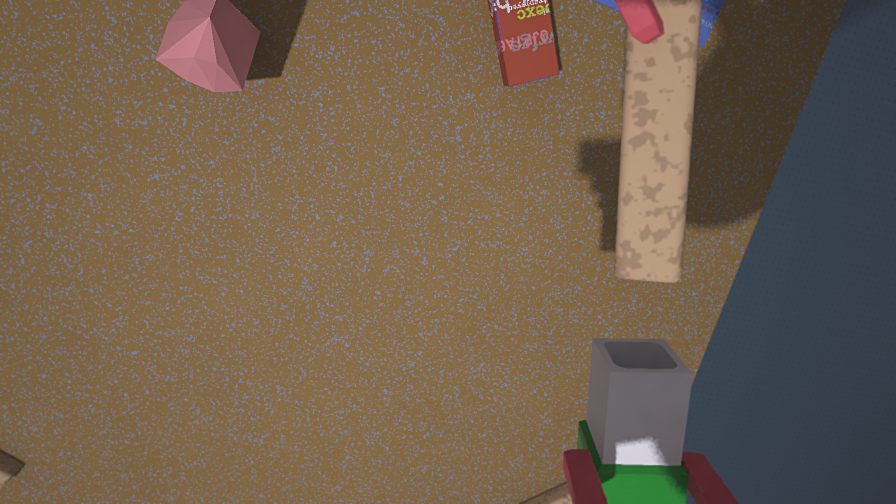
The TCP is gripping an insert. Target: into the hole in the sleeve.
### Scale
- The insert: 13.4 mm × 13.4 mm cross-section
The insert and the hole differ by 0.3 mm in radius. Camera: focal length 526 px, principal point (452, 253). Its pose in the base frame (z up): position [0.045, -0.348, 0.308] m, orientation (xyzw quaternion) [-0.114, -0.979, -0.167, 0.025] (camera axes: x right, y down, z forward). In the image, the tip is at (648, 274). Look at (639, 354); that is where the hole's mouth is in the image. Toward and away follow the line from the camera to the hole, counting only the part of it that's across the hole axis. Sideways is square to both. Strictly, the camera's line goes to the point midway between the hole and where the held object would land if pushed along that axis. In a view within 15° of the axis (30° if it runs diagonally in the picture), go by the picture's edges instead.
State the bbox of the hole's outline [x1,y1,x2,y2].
[601, 341, 681, 369]
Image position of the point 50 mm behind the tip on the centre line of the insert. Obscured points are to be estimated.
(663, 34)
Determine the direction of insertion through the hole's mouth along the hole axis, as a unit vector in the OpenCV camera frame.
[0.00, 0.96, 0.26]
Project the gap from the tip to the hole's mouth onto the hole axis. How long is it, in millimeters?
19.3 mm
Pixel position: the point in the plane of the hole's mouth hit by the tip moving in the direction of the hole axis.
(639, 354)
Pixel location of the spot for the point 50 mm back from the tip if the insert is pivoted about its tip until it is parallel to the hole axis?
(673, 31)
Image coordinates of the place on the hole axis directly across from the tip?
(647, 274)
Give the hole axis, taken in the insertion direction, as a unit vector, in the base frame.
[0.22, 0.97, 0.06]
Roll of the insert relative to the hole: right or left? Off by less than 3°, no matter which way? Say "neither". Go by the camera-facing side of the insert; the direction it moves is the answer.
left
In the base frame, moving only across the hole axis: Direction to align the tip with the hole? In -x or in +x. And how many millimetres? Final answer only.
+x, 0.1 mm
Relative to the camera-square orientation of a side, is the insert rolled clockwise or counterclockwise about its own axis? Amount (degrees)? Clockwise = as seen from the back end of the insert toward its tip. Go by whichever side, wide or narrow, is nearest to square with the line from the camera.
clockwise, 4°
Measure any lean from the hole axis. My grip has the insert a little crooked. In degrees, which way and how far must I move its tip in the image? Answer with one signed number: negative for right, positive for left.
2°
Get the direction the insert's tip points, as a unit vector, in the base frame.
[0.22, 0.96, 0.15]
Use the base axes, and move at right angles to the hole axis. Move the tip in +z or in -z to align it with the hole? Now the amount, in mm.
-z, 0.2 mm
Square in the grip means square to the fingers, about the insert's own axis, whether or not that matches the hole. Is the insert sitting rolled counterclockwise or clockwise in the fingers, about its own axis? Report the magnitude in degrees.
counterclockwise, 9°
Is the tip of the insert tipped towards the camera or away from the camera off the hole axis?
towards
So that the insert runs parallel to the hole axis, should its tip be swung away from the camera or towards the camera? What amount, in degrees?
away, 4°
